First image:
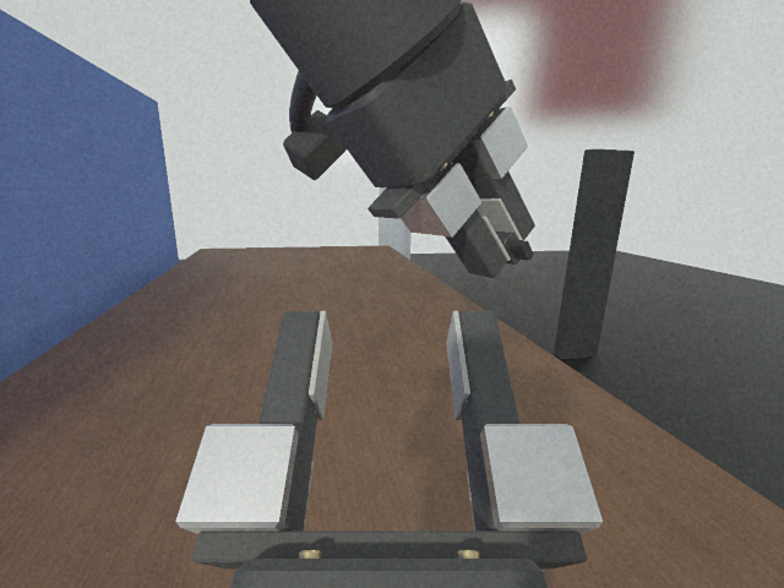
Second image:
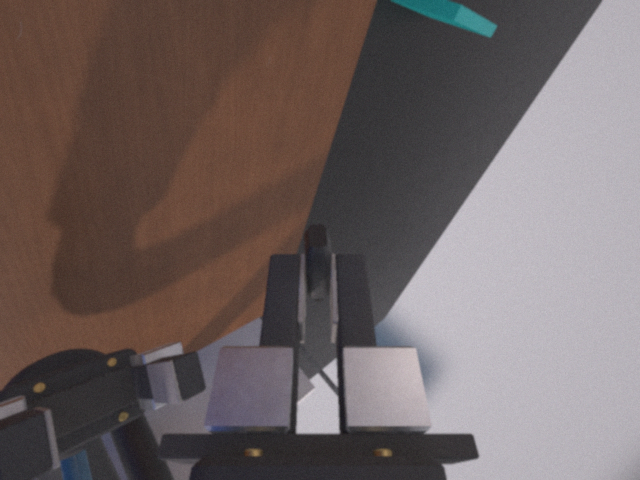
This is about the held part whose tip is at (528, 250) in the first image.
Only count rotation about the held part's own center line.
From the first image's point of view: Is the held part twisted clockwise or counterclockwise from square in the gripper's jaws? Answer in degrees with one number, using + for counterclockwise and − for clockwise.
-4.5
